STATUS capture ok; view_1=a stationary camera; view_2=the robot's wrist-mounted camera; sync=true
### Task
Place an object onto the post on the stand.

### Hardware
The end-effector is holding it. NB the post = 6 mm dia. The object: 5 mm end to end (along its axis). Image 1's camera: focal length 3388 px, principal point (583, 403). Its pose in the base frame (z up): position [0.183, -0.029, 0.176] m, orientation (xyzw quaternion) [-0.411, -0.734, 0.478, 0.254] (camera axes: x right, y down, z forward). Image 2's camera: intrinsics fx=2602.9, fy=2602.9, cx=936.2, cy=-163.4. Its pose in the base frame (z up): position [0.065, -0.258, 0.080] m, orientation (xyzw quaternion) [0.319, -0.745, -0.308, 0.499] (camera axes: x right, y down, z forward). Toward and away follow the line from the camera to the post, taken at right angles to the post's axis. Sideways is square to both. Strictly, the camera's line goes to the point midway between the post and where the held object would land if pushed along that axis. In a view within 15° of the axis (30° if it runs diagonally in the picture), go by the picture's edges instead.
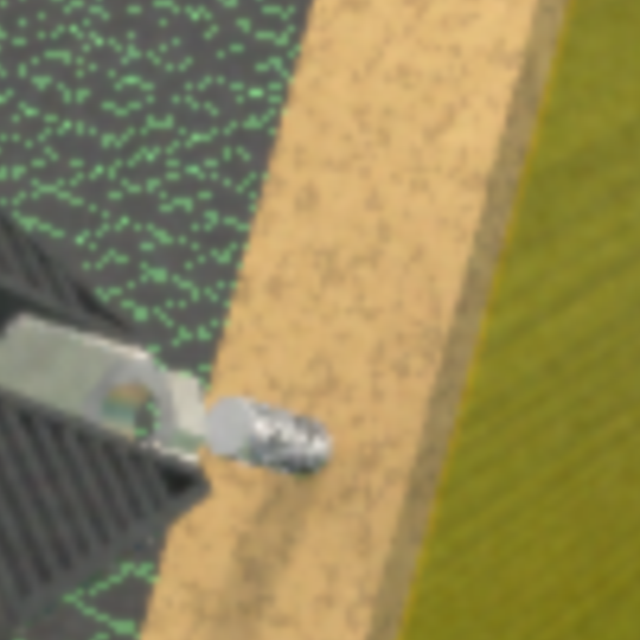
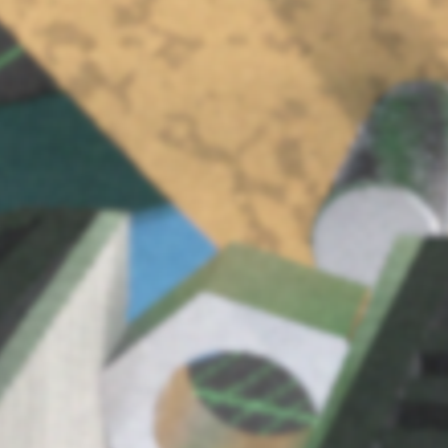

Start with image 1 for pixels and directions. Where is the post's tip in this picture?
(227, 426)
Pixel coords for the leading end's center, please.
(161, 425)
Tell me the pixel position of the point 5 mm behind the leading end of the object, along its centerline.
(129, 416)
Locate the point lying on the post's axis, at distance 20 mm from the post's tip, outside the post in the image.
(100, 391)
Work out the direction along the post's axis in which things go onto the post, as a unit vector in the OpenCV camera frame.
[0.47, 0.16, 0.87]
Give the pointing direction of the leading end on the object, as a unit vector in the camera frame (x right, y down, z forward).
[0.47, 0.16, 0.87]
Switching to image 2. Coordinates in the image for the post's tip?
(375, 245)
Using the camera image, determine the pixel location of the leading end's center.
(265, 364)
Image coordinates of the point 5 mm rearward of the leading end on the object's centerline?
(236, 424)
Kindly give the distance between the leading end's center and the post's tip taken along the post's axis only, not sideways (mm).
12.0
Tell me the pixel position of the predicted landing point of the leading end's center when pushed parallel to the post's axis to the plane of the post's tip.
(326, 241)
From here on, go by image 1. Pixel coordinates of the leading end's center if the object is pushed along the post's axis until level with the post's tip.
(236, 445)
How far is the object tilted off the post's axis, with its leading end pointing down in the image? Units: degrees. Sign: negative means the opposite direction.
0
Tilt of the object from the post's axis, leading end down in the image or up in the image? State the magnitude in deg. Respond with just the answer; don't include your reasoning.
0°
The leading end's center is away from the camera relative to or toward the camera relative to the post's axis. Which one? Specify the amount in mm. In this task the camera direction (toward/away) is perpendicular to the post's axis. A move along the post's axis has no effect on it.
1.5 mm toward
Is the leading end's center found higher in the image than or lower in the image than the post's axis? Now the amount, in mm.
1.5 mm lower
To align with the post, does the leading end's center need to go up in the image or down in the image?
up
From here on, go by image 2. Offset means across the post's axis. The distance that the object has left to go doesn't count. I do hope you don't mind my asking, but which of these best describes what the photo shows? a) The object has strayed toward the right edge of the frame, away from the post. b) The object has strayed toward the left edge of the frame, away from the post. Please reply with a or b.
b
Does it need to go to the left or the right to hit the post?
right
